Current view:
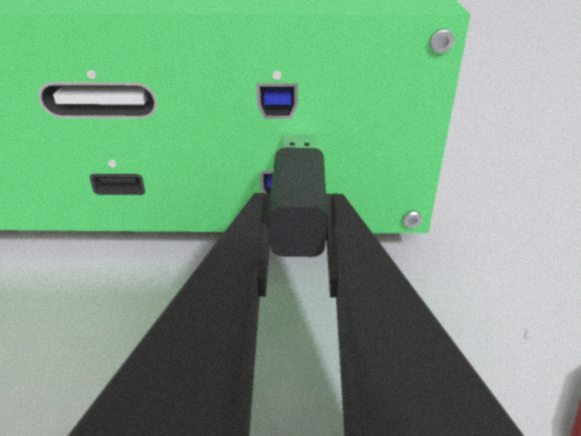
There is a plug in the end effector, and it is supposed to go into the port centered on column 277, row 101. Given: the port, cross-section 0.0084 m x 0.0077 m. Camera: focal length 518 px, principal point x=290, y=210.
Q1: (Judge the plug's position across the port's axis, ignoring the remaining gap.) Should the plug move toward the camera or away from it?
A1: toward
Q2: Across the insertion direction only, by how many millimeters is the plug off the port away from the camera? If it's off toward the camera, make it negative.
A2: +11.9 mm
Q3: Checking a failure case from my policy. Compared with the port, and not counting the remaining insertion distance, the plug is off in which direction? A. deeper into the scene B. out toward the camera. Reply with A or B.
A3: A
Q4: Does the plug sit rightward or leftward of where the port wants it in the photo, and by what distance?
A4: Rightward, 6.0 mm
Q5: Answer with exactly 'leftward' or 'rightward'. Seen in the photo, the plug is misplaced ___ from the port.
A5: rightward
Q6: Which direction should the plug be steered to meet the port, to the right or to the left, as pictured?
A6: It should be steered to the left.
